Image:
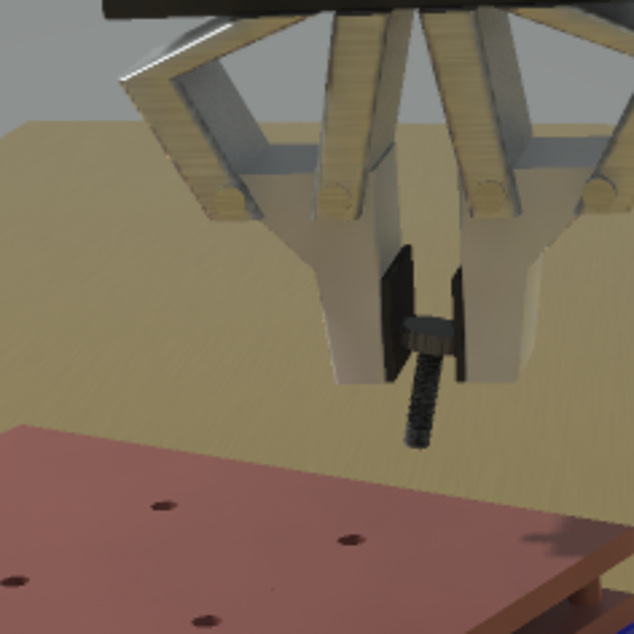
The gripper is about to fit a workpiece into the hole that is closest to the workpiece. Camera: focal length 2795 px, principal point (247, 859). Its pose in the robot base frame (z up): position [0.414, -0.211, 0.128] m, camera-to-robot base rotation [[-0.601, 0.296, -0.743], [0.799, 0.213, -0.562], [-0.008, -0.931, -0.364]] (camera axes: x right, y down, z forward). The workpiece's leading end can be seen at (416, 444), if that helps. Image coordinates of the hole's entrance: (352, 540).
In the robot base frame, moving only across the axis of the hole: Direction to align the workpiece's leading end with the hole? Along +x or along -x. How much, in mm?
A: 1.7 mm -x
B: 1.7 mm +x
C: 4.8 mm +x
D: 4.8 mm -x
C
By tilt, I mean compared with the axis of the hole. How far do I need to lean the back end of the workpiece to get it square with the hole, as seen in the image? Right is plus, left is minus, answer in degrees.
-11°
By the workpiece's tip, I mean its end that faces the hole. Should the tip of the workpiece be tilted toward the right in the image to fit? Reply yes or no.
yes
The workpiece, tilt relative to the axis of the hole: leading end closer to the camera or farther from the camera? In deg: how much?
2° farther
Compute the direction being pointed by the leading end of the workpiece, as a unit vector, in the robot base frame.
[-0.03, -0.18, -0.98]
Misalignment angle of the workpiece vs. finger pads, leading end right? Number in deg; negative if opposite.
-12
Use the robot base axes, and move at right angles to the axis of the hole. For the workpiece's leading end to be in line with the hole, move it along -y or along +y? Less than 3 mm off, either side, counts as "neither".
-y
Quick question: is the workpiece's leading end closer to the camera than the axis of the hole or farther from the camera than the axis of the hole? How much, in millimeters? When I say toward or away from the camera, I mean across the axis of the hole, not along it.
1.4 mm closer
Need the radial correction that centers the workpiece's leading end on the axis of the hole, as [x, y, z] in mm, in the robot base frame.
[4.8, -9.3, -0.5]
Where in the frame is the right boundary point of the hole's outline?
(366, 539)
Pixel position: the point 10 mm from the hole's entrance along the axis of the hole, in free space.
(348, 477)
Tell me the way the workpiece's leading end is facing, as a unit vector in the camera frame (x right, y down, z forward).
[-0.12, 0.87, 0.48]
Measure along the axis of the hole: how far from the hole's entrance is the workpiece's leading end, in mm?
14.8 mm
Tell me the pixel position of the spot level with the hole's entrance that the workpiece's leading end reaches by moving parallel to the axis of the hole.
(421, 539)
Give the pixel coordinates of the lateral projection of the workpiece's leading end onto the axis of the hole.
(346, 446)
